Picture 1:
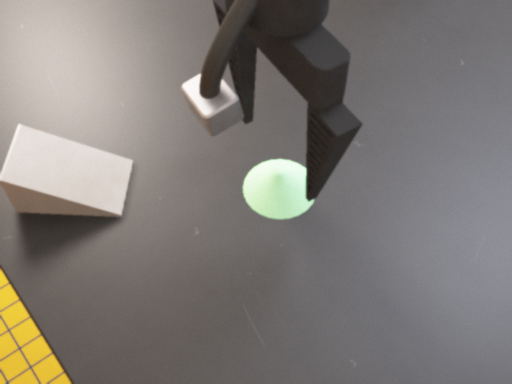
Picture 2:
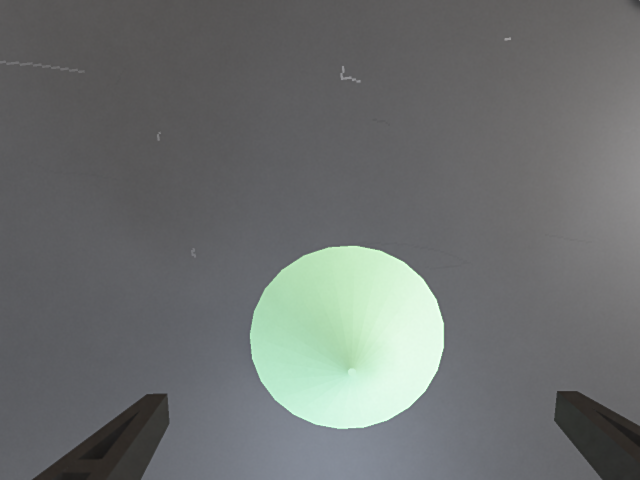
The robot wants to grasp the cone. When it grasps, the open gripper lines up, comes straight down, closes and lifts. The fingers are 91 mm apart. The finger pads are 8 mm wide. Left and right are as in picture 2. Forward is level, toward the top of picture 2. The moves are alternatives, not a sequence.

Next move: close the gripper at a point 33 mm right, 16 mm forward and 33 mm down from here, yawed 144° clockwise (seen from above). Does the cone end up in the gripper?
No.

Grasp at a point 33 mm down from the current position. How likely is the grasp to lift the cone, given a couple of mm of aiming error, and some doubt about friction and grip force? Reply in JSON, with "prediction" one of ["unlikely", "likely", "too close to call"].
{"prediction": "unlikely"}
